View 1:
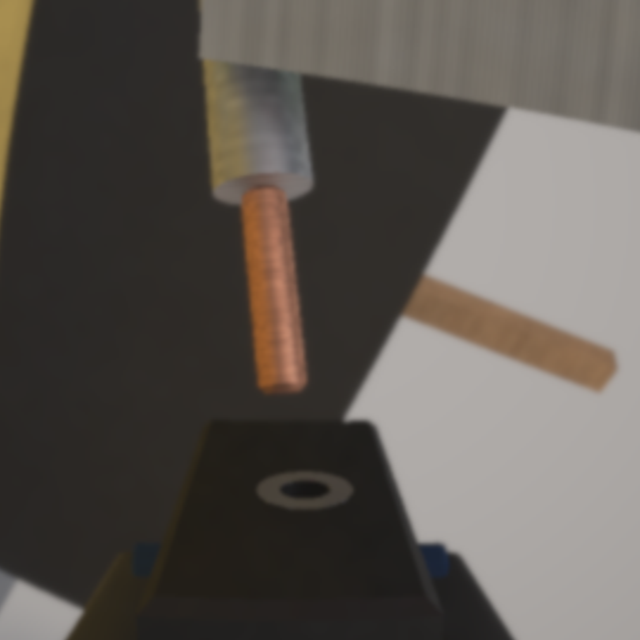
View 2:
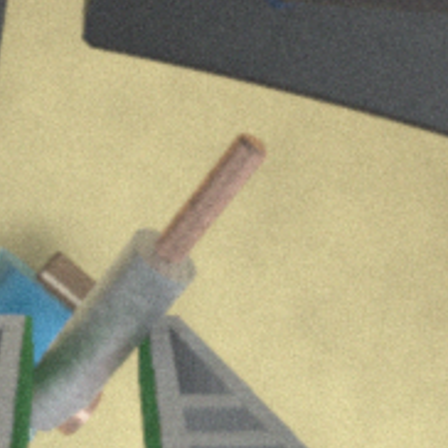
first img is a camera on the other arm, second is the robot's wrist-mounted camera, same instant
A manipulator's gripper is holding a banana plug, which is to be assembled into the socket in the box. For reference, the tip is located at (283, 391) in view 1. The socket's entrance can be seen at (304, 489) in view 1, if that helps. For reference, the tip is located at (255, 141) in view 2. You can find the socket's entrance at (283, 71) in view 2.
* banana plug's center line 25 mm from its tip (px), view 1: (256, 118)
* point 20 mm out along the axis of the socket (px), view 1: (305, 262)
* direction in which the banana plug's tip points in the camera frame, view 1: [0.10, 0.95, -0.29]
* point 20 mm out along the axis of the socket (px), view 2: (229, 235)
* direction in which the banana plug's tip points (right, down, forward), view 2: [0.50, -0.62, -0.60]
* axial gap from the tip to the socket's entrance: 0.0090 m
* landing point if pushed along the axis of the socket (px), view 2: (279, 66)
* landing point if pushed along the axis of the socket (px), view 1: (283, 489)
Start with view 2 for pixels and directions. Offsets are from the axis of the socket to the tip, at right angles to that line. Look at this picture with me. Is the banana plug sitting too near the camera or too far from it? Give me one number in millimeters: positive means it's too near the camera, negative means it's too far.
-1.8 mm
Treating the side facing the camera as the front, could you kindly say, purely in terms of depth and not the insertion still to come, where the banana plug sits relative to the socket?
Behind it
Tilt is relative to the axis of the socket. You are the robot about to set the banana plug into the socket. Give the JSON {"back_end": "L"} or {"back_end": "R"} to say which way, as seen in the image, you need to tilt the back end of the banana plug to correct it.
{"back_end": "R"}
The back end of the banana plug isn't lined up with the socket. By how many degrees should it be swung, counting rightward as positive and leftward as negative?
+19°
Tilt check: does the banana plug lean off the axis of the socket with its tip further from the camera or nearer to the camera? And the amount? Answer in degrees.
nearer, 1 degree
